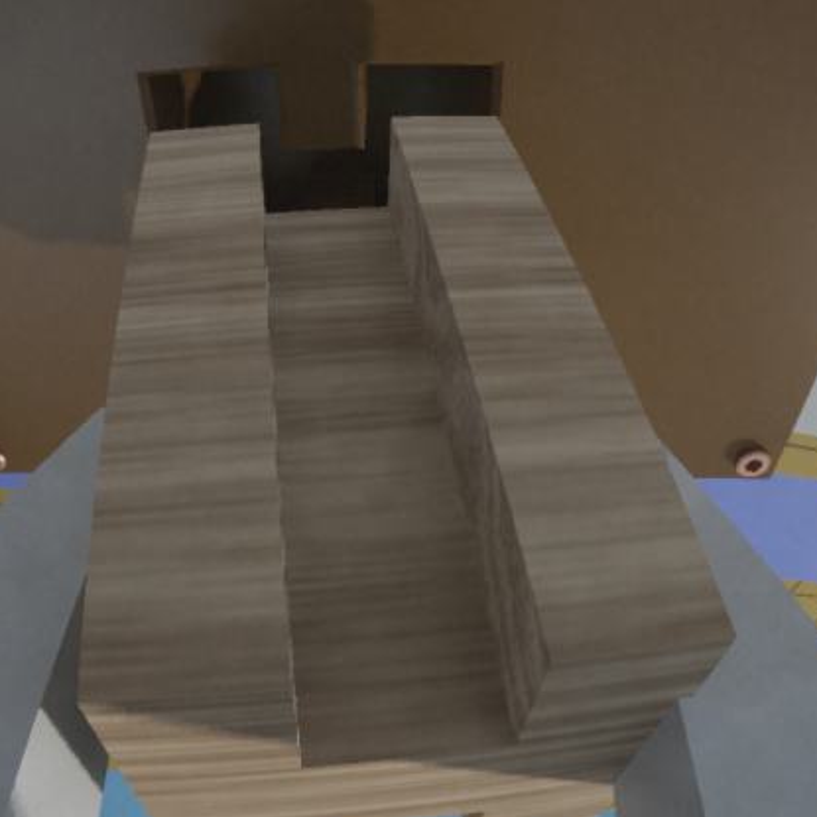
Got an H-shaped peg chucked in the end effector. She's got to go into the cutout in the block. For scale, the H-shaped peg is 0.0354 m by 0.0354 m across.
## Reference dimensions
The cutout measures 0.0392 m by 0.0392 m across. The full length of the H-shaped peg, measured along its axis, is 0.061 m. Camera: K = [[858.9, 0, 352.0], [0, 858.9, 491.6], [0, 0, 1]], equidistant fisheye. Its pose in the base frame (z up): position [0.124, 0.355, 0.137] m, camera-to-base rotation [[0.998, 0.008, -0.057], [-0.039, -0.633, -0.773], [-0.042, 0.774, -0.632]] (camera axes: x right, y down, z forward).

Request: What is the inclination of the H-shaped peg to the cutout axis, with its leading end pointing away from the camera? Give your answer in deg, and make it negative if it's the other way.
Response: 1
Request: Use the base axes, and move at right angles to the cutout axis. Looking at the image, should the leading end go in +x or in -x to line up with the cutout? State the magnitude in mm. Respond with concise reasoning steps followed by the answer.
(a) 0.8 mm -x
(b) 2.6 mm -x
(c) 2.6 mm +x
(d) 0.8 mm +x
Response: Move right ≈ -0.7 mm, along [0.99, -0.15, 0.00]
Move away from the camera ≈ 0.7 mm, along [-0.15, -0.99, 0.00]
x: -0.7 × 0.99 + 0.7 × -0.15 = -0.8 mm
So: a
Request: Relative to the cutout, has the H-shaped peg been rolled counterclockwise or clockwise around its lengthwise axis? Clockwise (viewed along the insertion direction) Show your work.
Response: Across its leading end, its midline runs from [171, 271] to [480, 253]
Matched to the cutout, that would run from [172, 277] to [481, 247]
So it's rolled about 3° clockwise
So: Clockwise
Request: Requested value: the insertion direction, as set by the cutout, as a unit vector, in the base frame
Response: [0.00, 0.00, -1.00]
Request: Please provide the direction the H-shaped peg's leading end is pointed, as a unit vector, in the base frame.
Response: [-0.15, 0.00, -0.99]
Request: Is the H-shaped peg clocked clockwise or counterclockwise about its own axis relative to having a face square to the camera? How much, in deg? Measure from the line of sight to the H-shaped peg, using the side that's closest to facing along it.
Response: 6° clockwise
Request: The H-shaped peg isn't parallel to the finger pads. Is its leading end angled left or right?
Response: Left
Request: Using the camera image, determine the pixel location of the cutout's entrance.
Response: [326, 213]
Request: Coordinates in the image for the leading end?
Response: [327, 259]
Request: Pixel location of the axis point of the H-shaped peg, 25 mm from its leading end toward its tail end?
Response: [350, 415]
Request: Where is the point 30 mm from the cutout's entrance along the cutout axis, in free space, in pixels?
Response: [306, 378]
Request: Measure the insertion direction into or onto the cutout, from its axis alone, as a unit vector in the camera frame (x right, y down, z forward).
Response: [0.04, -0.77, 0.63]
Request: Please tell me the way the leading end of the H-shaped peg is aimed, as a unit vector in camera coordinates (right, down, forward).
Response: [-0.10, -0.77, 0.63]
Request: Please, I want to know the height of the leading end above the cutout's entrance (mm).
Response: 10.9
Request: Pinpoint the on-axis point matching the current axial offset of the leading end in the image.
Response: [320, 264]
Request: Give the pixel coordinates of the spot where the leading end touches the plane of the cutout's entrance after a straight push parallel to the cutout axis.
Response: [333, 209]
